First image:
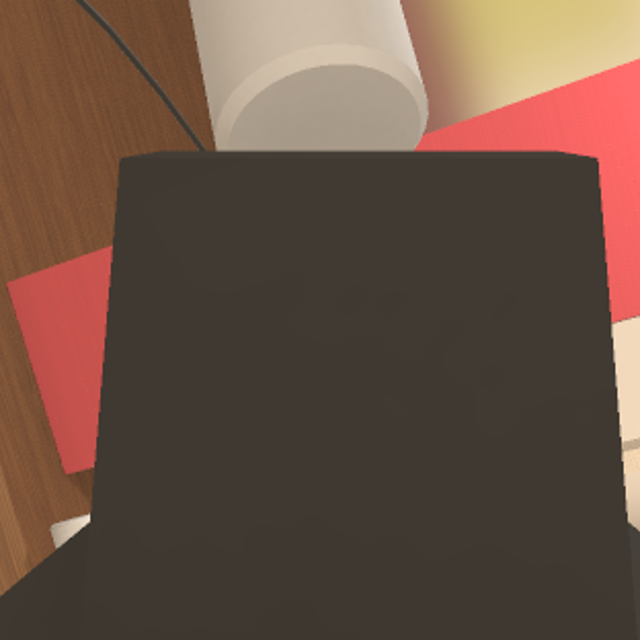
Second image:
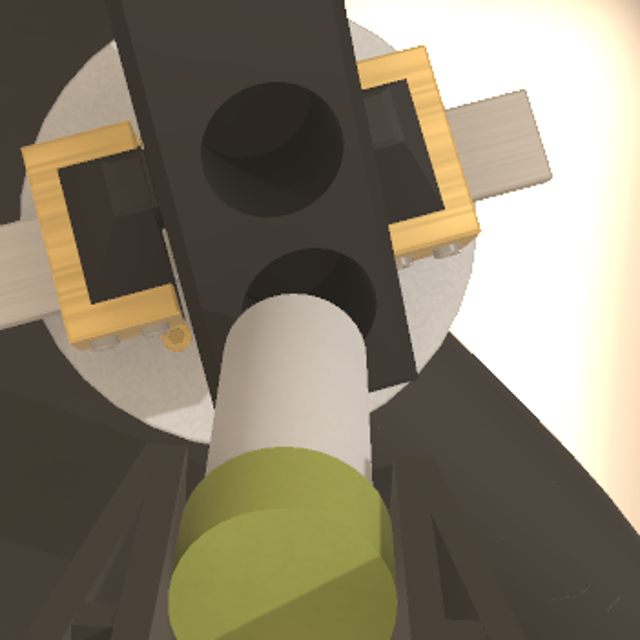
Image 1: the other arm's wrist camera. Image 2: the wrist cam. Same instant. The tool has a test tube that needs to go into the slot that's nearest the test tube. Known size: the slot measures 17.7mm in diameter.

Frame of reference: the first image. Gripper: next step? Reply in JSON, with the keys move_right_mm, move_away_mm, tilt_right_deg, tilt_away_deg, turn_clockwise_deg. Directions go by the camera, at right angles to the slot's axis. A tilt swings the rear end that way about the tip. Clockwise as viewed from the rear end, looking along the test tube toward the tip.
{"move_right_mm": 3.9, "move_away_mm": -1.9, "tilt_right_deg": 11, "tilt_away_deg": -4, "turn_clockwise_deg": 0}
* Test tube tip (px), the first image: (325, 141)
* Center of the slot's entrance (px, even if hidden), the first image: (376, 272)
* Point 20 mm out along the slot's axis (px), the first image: (374, 47)
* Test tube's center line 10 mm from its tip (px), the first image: (302, 44)
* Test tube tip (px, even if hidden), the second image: (295, 354)
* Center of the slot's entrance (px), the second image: (309, 310)
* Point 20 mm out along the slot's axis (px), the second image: (342, 389)
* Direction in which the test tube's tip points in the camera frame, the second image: [0.01, -0.36, 0.93]
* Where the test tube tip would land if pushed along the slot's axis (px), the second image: (277, 306)
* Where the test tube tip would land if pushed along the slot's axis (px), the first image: (323, 285)
